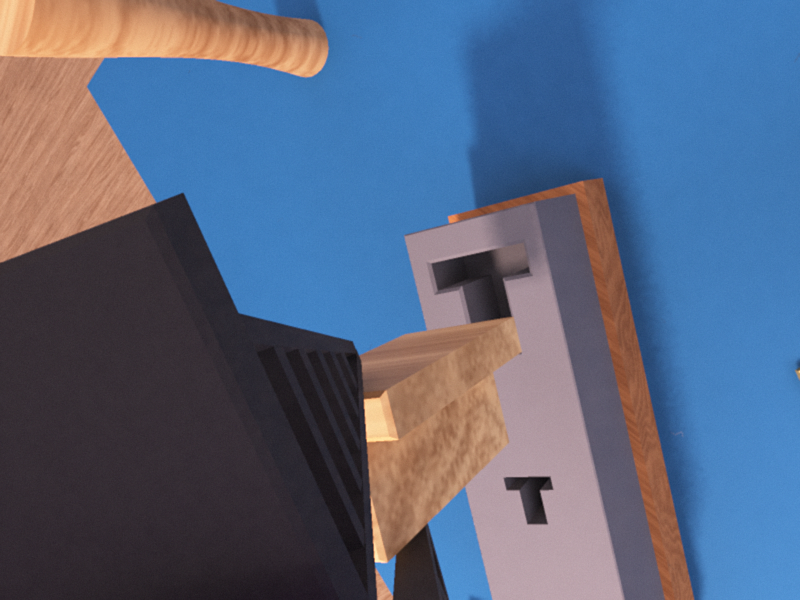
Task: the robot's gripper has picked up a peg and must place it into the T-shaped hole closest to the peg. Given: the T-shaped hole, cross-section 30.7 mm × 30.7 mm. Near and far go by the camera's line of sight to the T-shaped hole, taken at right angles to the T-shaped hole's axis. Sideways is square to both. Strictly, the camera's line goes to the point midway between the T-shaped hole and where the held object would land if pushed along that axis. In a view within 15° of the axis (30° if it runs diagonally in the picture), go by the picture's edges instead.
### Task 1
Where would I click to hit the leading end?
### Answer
[472, 383]
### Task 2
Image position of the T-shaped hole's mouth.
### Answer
[485, 304]
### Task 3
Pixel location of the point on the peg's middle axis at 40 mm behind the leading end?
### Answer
[389, 442]
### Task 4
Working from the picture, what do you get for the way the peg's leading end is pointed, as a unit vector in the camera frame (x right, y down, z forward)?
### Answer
[0.51, -0.19, 0.84]
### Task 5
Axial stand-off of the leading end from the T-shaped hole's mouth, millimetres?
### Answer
34.6 mm
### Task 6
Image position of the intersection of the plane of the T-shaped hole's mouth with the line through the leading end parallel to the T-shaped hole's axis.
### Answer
[521, 349]
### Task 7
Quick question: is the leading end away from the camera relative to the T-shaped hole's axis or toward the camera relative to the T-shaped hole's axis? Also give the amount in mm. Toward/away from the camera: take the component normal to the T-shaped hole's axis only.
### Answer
Toward, 2.5 mm
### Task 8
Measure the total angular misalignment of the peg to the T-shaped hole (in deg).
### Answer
0°
